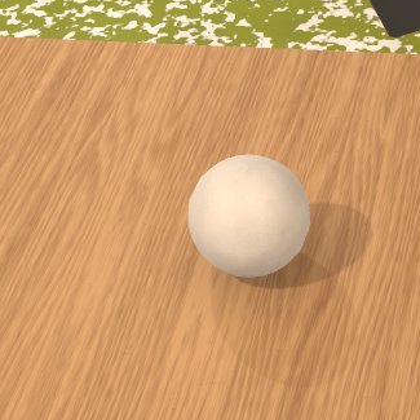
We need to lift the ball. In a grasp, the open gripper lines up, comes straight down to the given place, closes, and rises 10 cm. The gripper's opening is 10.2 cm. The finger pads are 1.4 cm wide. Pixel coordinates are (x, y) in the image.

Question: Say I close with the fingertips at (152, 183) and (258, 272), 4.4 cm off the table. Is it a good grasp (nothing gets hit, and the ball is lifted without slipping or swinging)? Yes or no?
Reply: No
